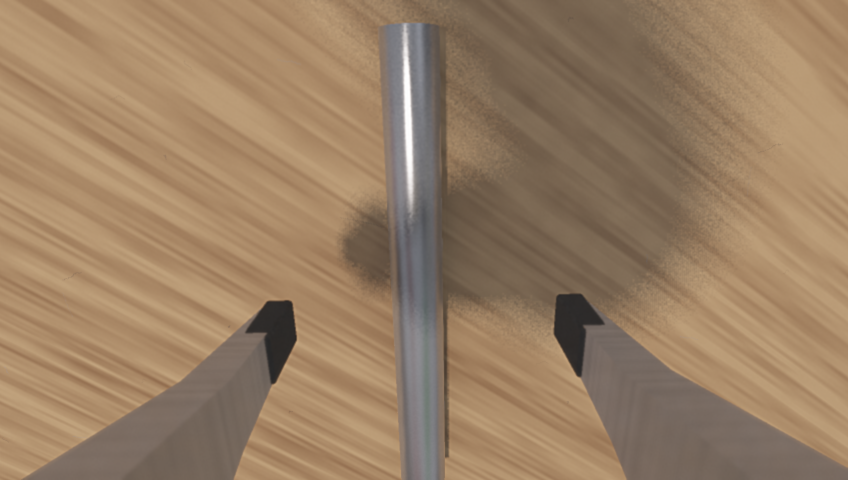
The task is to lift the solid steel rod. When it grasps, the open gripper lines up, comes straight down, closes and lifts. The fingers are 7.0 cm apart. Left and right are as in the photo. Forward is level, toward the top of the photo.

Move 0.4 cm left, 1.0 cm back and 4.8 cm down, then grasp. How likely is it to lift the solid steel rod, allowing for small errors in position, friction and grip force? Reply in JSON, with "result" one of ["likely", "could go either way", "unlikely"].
{"result": "likely"}

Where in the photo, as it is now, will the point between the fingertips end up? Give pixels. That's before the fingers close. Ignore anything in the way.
[413, 280]
